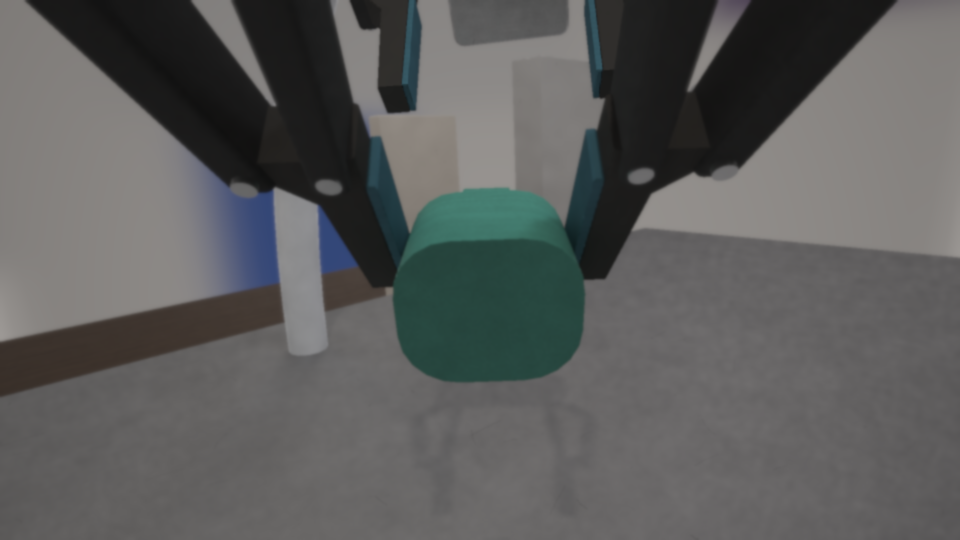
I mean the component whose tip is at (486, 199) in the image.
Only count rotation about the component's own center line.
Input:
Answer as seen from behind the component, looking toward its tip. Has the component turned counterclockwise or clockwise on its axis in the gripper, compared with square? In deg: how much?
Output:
0°

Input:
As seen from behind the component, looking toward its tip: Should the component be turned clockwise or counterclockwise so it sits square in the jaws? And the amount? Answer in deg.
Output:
0°
